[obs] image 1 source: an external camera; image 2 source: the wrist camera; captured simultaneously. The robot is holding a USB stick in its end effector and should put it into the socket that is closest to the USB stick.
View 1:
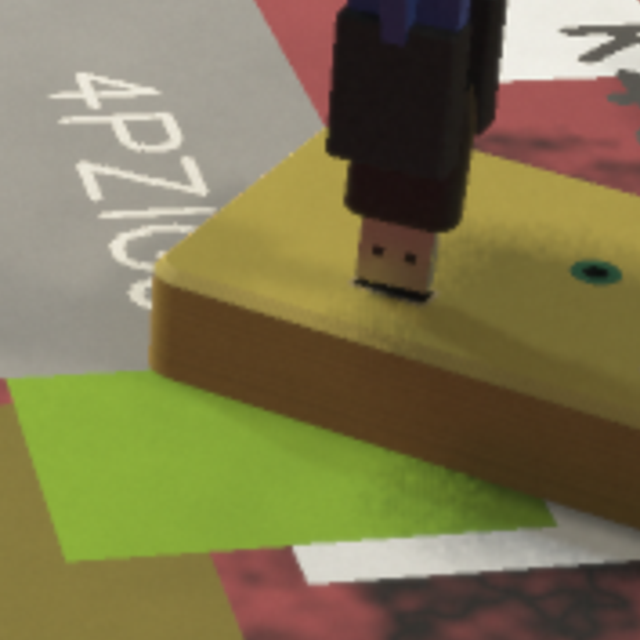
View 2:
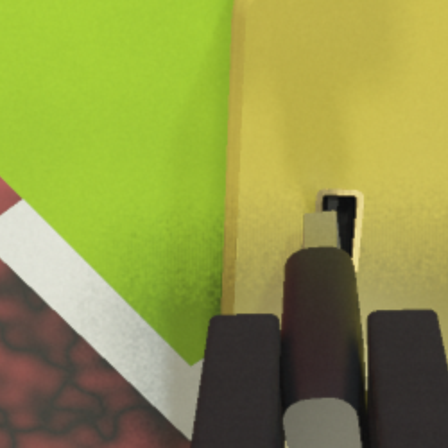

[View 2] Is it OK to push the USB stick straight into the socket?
Not yet. Tilt the USB stick's back end 2° nearer to the camera, pivoting on its tip. Turn it 10° clockwise, as seen from its back end. Shift the USB stick 1.9 mm to the right. Then slide it straight in.
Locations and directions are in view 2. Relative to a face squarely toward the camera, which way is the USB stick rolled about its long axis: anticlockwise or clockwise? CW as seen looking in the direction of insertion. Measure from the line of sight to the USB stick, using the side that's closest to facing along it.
Anticlockwise
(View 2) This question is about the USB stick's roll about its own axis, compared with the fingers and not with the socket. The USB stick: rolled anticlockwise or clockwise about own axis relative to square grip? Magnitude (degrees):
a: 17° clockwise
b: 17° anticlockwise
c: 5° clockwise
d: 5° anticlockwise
d
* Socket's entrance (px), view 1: [393, 288]
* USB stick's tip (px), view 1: [393, 279]
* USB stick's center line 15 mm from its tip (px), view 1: [404, 196]
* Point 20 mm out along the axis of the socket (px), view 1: [404, 174]
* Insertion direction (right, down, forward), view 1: [-0.05, 0.83, 0.55]
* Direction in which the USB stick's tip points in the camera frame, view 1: [-0.07, 0.81, 0.58]
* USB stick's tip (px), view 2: [324, 247]
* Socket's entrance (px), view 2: [337, 233]
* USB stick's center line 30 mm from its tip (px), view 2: [325, 416]
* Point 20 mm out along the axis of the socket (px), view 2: [344, 326]
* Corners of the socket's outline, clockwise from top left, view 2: [322, 193], [358, 195], [351, 271], [316, 269]
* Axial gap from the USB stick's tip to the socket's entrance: 2.6 mm
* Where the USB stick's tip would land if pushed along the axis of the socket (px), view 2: [323, 237]
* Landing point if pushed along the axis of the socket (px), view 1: [392, 294]
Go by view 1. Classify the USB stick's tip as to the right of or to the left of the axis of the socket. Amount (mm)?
Left, 0.1 mm
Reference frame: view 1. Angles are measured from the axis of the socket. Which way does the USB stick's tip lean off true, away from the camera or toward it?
Away
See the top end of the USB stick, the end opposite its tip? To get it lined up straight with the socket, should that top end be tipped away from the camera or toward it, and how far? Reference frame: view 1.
Away from the camera, 2 degrees.
